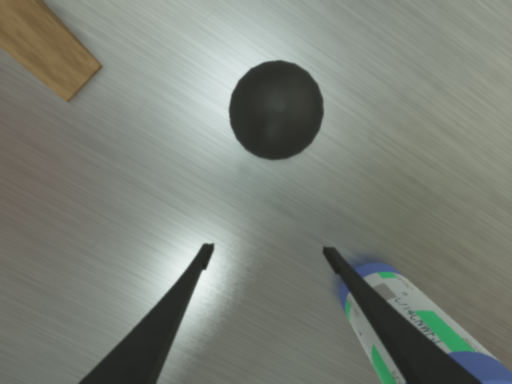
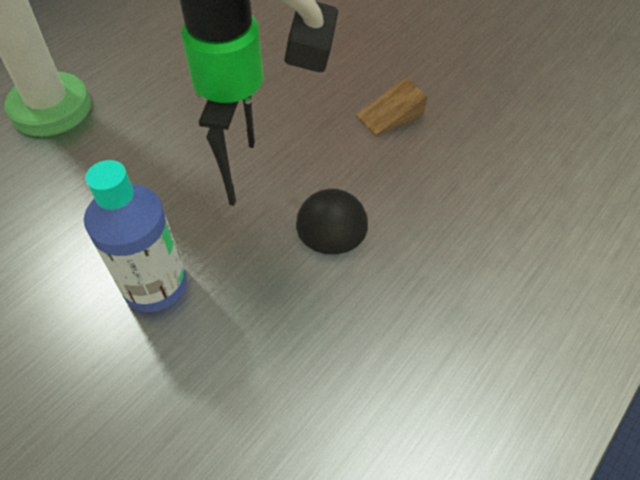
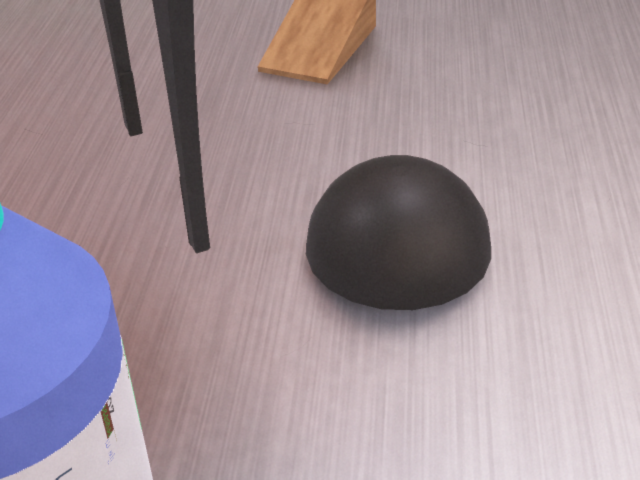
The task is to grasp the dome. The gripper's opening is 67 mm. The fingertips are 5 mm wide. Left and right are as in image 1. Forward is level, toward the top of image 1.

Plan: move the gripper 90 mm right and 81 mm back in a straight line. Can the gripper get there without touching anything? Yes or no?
No
